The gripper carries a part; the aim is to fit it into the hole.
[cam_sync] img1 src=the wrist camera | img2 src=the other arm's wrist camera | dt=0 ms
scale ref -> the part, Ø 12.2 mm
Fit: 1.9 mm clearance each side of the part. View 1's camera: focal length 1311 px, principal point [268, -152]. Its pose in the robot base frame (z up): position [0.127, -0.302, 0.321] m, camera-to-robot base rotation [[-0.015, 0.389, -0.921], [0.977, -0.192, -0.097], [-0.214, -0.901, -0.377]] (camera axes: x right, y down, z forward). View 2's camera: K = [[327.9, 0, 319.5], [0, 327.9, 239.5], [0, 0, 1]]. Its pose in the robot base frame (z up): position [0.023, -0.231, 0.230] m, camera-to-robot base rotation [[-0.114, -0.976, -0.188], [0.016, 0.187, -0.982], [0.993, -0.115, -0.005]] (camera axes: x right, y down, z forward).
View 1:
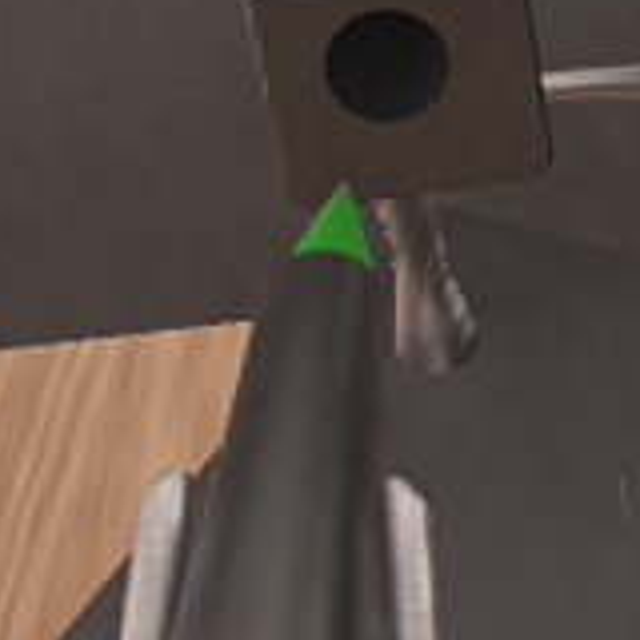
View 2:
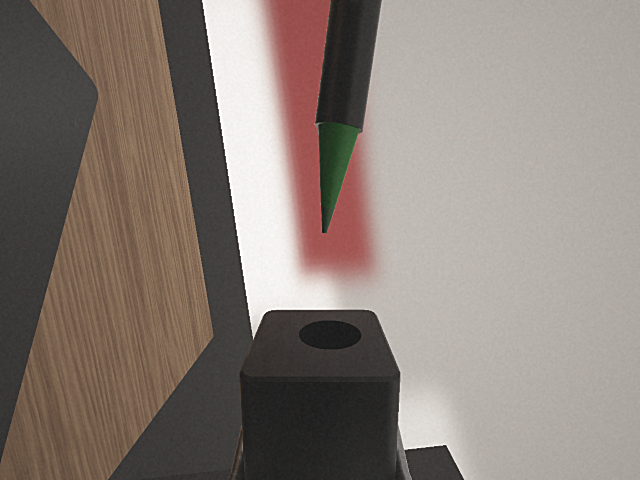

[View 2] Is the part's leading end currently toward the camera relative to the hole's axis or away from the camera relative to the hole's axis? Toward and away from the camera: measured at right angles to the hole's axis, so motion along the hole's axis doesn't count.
away
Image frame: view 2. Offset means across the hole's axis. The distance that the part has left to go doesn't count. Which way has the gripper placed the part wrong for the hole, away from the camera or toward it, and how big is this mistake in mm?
Away from the camera, 6 mm.
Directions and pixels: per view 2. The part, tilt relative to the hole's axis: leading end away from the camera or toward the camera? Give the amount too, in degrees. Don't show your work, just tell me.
toward, 4°
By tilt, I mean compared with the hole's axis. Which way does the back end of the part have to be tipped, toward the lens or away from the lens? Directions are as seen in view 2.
Toward the lens
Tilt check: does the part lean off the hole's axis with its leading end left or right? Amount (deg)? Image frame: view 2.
left, 8°
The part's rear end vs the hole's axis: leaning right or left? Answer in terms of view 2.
right
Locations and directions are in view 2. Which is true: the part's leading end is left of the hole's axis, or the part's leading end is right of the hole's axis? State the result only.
left
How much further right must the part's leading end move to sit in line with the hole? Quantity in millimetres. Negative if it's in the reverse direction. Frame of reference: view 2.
2
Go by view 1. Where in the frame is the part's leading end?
[344, 188]
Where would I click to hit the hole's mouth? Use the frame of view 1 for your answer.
[386, 66]
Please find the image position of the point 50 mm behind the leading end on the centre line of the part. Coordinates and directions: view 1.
[299, 476]
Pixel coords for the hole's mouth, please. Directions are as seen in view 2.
[329, 333]
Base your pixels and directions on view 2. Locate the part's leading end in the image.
[324, 232]
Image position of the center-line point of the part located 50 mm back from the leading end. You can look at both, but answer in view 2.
[352, 28]
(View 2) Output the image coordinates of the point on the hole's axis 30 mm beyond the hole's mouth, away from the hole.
[330, 217]
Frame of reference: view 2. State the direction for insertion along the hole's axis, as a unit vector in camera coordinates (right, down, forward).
[0.00, 0.98, 0.19]
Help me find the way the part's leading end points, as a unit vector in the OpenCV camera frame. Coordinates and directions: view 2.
[-0.13, 0.98, 0.13]
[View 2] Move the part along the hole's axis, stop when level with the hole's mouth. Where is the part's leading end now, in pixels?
[324, 323]
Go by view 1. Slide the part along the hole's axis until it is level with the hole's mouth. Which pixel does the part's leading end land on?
[340, 84]
